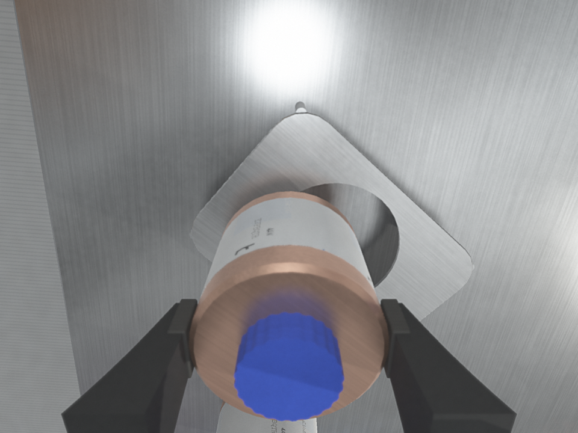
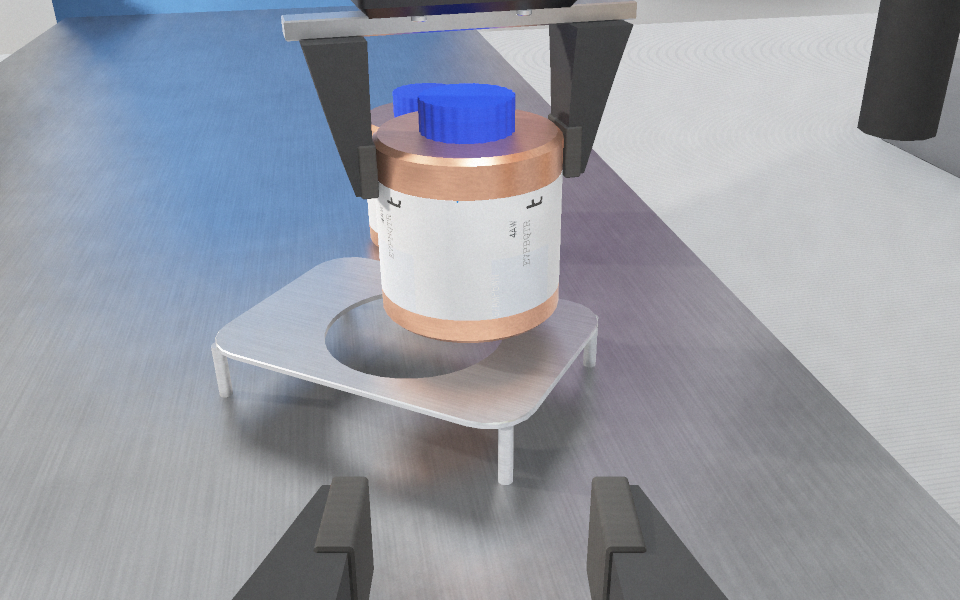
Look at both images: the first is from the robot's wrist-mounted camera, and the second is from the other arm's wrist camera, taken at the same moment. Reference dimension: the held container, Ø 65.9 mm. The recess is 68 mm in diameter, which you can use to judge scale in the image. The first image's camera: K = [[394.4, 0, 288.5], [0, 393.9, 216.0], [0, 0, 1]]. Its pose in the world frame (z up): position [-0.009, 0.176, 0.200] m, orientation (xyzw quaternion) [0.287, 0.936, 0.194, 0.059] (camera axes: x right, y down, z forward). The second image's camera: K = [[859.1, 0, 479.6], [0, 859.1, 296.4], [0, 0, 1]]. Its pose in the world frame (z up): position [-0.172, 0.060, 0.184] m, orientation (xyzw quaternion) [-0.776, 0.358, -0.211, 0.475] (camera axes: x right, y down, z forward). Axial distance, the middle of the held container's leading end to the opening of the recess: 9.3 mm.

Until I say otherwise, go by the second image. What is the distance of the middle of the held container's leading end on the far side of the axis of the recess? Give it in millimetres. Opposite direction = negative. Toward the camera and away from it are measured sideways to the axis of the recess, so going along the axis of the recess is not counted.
4
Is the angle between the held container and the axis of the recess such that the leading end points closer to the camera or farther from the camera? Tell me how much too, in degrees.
0°
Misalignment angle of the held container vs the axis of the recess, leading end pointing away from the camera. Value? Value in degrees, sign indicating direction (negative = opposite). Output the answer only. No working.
0
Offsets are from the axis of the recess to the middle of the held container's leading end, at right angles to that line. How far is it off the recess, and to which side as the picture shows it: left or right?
21 mm to the right
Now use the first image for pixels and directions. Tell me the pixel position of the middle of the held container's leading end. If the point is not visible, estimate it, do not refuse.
(289, 254)
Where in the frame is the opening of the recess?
(332, 247)
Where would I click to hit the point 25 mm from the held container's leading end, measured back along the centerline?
(289, 283)
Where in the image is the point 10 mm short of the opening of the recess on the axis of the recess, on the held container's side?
(334, 256)
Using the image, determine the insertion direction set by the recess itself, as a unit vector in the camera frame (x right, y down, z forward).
[0.00, -0.40, 0.92]
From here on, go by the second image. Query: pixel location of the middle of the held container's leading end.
(470, 301)
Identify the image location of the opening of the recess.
(414, 329)
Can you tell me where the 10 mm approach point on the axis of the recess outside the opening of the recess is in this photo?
(413, 306)
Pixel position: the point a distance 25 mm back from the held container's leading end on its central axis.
(469, 240)
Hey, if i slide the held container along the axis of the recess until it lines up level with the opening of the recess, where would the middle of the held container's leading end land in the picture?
(471, 323)
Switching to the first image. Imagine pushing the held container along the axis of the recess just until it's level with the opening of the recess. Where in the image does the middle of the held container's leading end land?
(289, 245)
